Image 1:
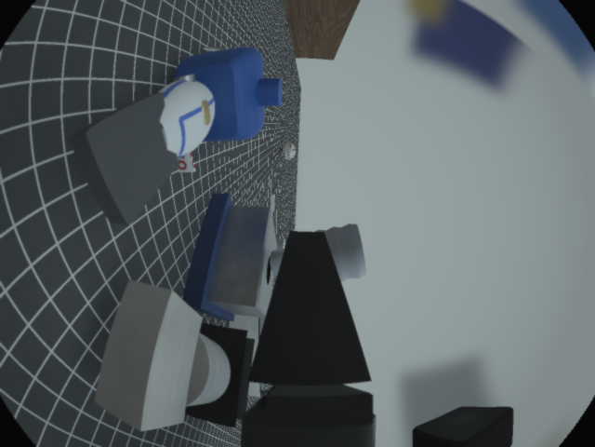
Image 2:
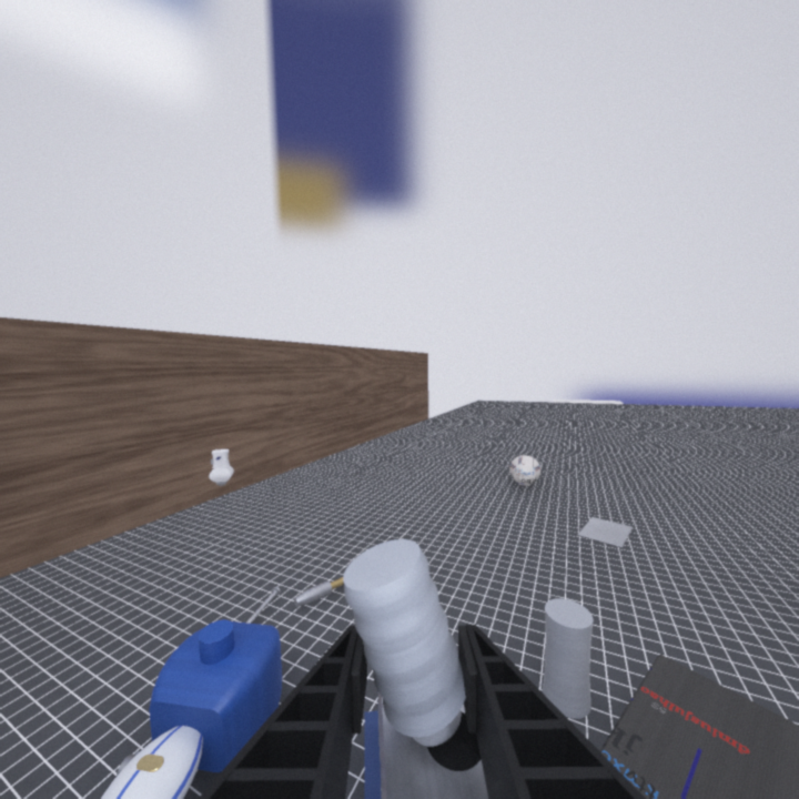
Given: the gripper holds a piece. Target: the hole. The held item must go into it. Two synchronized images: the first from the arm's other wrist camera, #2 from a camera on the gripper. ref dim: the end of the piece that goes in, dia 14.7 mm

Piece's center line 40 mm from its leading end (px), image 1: (352, 250)
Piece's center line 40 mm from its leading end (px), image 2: (387, 577)
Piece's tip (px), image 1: (275, 264)
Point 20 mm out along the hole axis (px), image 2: (454, 667)
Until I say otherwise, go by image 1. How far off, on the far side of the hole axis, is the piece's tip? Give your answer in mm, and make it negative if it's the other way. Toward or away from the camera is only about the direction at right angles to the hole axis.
-4
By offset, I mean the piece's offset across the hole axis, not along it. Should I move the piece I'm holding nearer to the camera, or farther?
I should move it farther.
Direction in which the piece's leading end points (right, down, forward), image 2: [0.32, 0.95, 0.00]
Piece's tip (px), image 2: (435, 719)
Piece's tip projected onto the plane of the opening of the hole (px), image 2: (435, 731)
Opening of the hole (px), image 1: (268, 270)
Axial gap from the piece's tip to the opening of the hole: 4 mm
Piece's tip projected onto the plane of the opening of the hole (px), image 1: (268, 263)
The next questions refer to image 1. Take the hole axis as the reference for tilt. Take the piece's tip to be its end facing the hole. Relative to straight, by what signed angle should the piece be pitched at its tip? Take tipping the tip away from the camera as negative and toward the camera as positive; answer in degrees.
+14°
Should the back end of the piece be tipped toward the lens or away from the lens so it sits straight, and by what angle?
Away from the lens, 14°
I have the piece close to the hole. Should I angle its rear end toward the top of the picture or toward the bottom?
Bottom
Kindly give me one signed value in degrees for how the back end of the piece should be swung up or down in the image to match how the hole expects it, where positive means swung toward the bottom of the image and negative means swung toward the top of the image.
+12°
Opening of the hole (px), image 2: (454, 737)
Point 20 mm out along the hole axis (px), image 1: (306, 273)
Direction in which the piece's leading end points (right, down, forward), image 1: [-0.96, 0.20, 0.22]
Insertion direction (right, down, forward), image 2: [0.02, 1.00, 0.09]
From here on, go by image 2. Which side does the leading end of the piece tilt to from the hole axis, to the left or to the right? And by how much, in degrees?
Right, 18 deg
